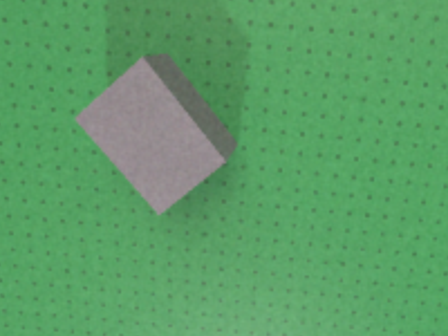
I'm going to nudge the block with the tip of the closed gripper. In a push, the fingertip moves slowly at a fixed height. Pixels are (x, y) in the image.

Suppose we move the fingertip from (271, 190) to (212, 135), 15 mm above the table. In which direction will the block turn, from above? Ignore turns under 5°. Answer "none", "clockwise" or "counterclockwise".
counterclockwise
